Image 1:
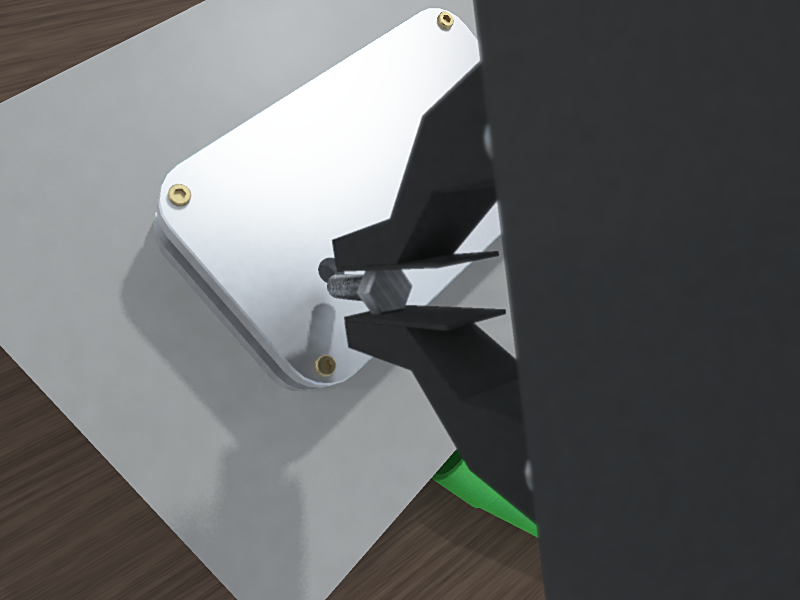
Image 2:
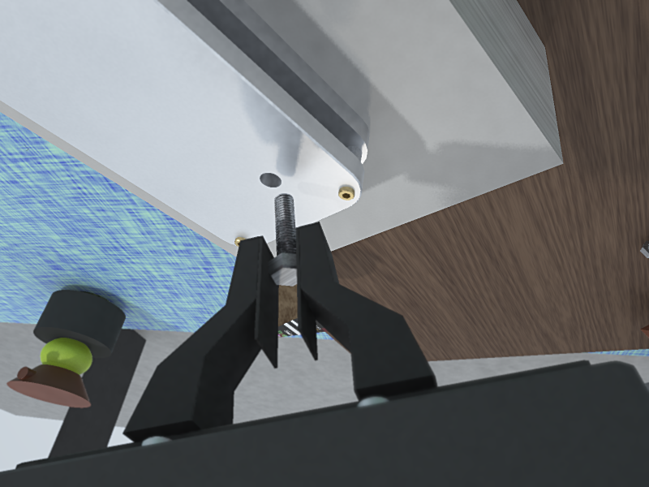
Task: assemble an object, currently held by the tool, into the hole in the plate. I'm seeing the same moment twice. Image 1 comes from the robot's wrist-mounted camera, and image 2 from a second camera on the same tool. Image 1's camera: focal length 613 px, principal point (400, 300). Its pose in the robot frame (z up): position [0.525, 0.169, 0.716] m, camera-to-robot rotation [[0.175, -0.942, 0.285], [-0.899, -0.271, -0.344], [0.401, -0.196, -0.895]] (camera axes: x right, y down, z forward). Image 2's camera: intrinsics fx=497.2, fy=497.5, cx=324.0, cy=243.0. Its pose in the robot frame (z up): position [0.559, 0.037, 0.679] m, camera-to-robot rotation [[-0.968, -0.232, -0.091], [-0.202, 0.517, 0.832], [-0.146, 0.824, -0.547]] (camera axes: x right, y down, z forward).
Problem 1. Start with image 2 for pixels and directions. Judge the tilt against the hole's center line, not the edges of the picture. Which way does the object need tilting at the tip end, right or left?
Right

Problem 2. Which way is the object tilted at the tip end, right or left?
Left

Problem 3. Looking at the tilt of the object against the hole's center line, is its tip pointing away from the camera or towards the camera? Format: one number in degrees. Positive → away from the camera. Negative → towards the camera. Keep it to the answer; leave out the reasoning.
7

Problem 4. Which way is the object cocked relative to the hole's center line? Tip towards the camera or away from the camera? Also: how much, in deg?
Away, 7°

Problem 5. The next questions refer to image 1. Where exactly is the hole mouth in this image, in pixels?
(331, 270)

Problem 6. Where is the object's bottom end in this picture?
(337, 286)

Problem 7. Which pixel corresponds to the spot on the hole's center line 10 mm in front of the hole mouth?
(347, 258)

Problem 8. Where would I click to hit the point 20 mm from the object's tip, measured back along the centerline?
(380, 289)

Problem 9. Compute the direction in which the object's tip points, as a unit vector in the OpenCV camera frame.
[-0.46, -0.04, 0.89]

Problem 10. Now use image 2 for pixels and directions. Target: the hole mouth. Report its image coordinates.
(270, 180)

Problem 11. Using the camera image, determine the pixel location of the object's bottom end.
(283, 199)

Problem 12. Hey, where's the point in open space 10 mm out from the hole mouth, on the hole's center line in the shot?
(262, 210)

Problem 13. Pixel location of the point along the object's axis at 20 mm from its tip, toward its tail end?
(287, 263)

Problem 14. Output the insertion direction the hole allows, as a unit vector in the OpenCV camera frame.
[0.15, -0.82, 0.55]

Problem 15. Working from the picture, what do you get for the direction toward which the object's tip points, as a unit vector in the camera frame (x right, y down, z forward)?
[-0.09, -0.79, 0.61]

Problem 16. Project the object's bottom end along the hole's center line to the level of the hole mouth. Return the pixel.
(287, 183)

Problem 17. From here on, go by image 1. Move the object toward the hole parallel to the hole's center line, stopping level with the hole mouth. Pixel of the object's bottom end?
(329, 291)

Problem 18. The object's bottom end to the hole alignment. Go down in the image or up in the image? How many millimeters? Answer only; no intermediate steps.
Up, 4.5 mm

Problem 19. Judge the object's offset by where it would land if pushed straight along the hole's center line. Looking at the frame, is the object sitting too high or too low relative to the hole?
Too low

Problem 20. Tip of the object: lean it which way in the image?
Right

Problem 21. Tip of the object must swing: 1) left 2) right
2
